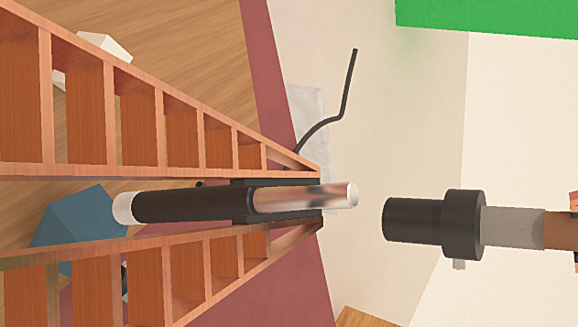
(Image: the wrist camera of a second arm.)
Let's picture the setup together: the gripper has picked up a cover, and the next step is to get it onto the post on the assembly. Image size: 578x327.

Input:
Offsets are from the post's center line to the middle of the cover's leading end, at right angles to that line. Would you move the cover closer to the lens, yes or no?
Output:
Yes

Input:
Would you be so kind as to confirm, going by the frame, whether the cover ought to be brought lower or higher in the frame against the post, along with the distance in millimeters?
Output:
Higher, 8.7 mm

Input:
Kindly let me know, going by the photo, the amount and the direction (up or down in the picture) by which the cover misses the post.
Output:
Down, 8.7 mm

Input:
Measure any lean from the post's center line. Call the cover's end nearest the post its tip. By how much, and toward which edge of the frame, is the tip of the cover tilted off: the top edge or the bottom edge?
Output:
6° toward the top edge

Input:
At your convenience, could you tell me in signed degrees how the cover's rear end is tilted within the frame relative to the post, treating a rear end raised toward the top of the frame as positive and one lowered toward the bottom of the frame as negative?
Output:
-6°

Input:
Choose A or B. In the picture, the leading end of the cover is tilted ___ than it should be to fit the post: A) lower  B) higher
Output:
B
